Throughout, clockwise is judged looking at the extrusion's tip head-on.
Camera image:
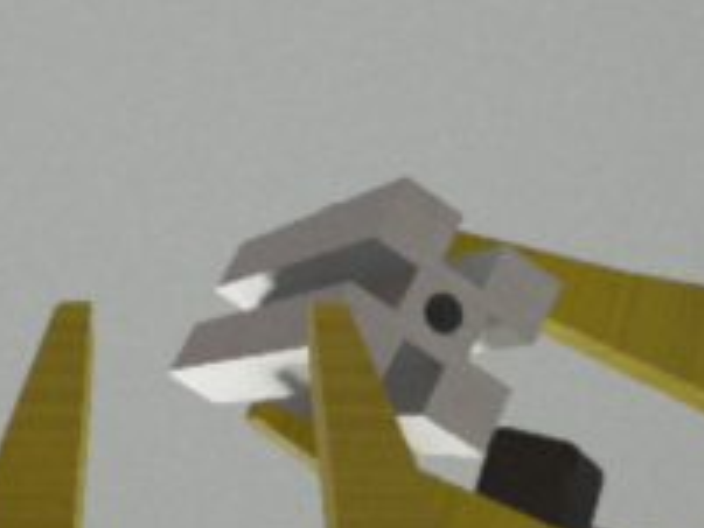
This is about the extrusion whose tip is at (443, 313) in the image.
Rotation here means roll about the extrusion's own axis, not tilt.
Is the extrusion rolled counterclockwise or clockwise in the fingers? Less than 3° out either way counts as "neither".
clockwise
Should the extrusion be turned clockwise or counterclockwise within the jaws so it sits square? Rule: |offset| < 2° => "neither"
counterclockwise
